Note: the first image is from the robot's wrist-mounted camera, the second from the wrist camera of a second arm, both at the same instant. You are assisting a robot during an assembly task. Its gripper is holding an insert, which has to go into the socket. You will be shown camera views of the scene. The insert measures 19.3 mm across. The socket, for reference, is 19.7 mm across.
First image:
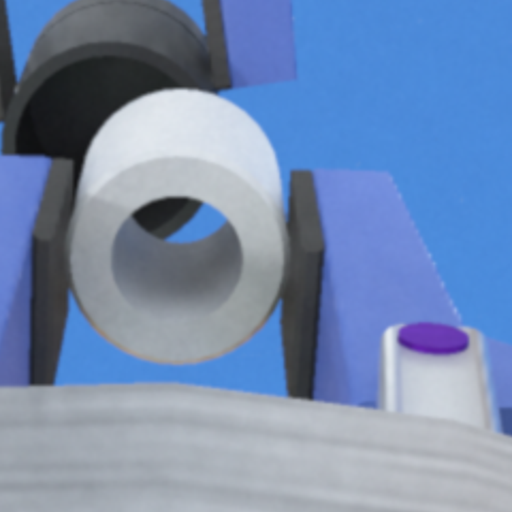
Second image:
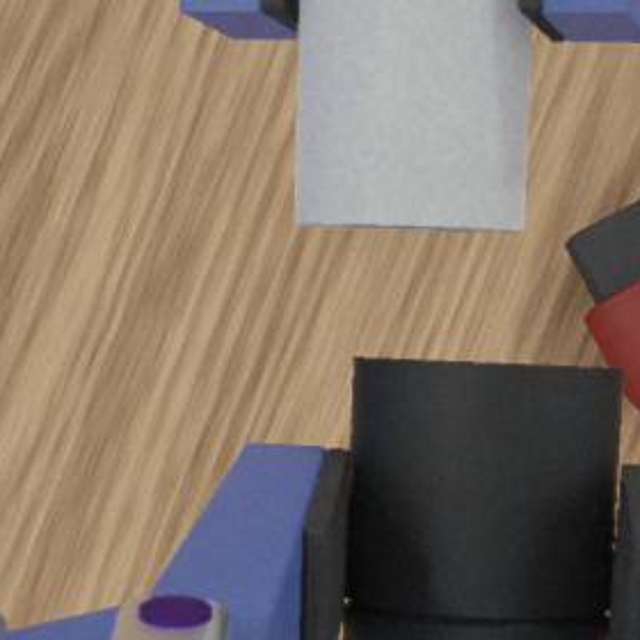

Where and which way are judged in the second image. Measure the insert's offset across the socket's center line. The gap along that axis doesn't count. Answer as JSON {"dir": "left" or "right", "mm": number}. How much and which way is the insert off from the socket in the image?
{"dir": "left", "mm": 7.2}

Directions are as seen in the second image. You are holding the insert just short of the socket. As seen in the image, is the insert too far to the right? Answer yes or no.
No

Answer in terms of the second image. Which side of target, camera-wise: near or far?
Far.

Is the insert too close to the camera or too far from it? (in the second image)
Too far

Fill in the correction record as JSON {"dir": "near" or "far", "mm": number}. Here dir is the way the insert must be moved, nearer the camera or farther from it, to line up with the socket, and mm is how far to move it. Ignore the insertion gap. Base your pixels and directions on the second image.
{"dir": "near", "mm": 2.0}

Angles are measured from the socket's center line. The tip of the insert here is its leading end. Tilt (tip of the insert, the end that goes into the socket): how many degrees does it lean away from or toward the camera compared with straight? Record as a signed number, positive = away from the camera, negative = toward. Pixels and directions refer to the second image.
2.4°

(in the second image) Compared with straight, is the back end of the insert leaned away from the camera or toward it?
Toward the camera
